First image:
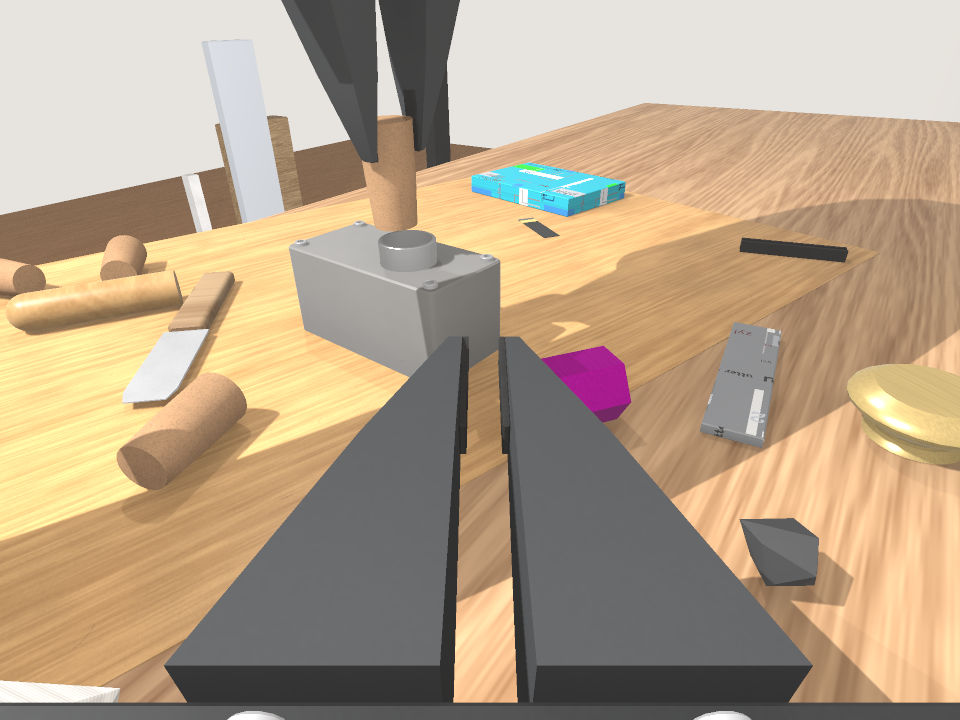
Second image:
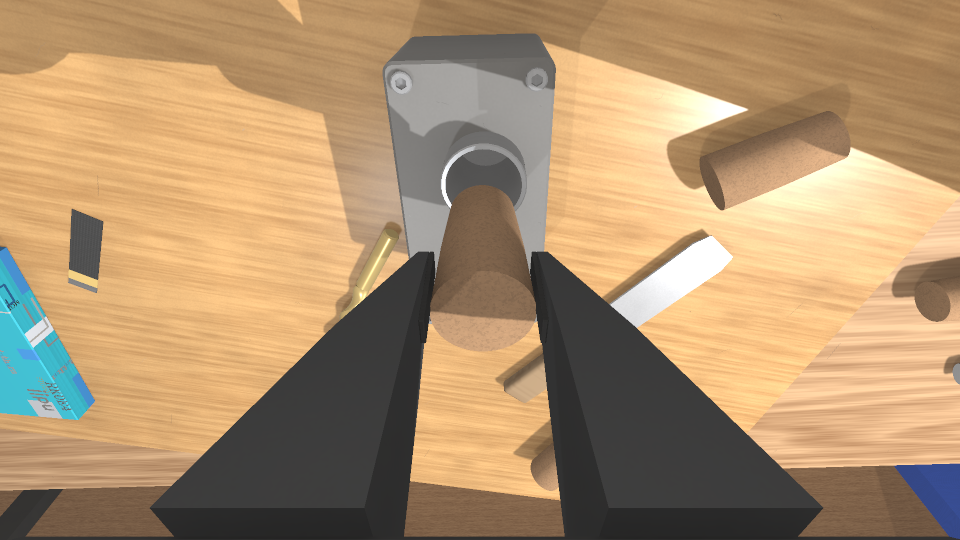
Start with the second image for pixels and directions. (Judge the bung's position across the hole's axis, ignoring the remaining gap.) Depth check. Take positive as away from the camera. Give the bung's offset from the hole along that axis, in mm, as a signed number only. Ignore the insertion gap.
+6.8
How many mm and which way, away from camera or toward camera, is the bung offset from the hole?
6.8 mm away from the camera.
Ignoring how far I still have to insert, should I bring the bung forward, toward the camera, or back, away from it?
I should bring it forward.
